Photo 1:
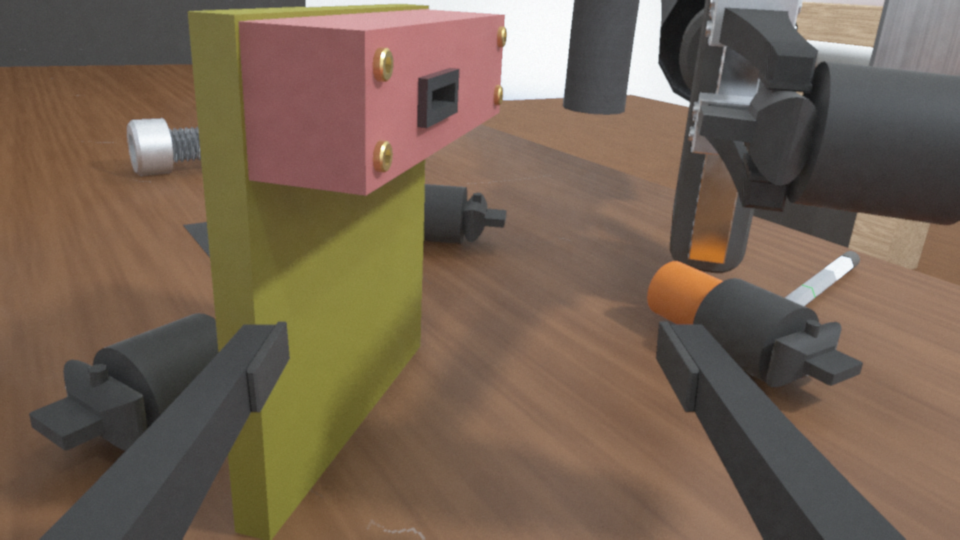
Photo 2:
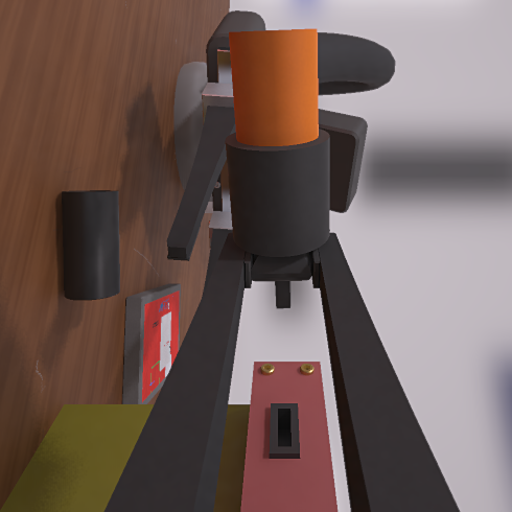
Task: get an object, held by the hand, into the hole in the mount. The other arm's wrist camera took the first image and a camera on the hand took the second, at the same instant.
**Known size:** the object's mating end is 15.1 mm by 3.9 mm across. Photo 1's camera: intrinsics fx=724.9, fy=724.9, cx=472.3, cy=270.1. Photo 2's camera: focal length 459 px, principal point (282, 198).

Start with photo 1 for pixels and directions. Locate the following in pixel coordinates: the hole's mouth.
(444, 96)
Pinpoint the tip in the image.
(699, 119)
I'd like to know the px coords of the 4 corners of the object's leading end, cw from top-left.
(700, 105), (703, 114), (699, 135), (696, 124)
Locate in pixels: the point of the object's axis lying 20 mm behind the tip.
(811, 134)
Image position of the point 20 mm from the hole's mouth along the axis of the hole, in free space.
(541, 106)
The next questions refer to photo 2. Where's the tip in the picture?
(284, 294)
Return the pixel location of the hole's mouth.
(284, 426)
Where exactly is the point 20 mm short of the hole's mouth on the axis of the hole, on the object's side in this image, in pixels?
(284, 375)
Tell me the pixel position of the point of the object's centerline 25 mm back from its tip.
(280, 211)
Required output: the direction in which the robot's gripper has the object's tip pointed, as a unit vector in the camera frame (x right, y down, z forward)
[0.04, 0.94, 0.34]
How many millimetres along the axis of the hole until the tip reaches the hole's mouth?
50 mm
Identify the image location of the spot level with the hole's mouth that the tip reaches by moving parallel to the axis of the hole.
(283, 433)
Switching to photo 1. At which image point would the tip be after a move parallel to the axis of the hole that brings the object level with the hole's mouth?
(448, 96)
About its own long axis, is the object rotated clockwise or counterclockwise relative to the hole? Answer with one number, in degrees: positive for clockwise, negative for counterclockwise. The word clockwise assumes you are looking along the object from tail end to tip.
2
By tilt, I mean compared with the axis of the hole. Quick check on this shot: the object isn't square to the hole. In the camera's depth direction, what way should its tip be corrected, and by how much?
Away from the camera, 2°
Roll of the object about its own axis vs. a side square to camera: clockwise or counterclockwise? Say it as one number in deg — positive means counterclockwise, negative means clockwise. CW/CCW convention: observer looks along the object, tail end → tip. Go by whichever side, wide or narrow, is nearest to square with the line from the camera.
7
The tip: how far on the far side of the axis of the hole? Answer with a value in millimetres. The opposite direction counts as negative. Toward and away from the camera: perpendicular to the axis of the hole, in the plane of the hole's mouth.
3
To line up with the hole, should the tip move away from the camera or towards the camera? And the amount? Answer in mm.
3 mm towards
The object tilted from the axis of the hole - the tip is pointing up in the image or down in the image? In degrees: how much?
2° up
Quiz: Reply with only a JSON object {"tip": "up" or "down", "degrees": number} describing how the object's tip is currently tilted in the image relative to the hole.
{"tip": "up", "degrees": 2}
